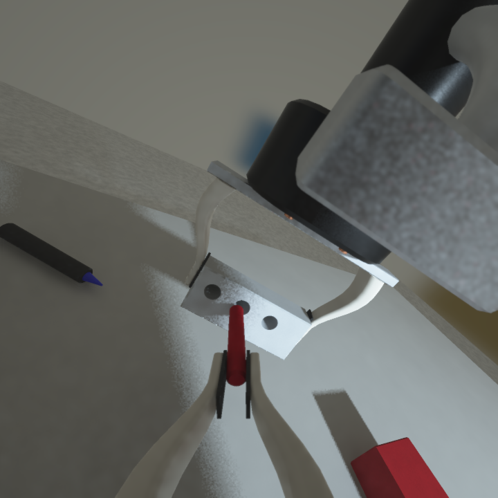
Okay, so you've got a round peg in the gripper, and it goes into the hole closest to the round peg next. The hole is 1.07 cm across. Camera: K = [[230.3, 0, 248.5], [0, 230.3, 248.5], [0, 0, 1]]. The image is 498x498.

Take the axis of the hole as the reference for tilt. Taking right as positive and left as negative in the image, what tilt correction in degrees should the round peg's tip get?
3°
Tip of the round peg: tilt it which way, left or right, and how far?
3° to the right
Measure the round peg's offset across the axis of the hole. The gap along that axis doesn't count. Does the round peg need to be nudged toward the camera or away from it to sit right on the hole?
Toward it
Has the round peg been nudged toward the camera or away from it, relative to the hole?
Away from it
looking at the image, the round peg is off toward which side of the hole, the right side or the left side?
the left side
